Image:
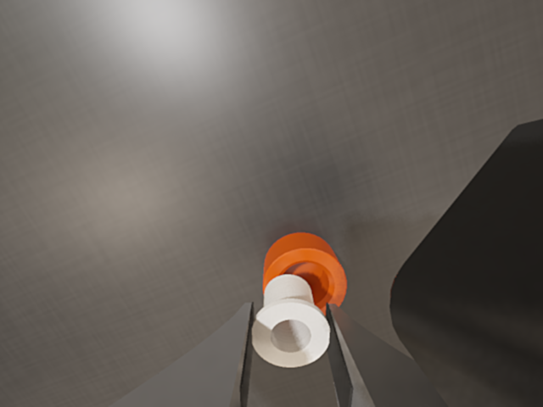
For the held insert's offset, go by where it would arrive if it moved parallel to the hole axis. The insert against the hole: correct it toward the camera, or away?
away

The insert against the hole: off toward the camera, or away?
toward the camera

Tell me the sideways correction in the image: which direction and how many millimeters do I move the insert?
Right, 7 mm

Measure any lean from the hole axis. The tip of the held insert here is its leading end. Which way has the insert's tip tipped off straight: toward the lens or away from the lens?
Toward the lens, by 2°.

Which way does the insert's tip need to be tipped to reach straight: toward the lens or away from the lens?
Away from the lens, by 2°.

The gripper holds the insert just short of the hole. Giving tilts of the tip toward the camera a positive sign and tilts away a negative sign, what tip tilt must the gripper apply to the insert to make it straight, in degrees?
-2°
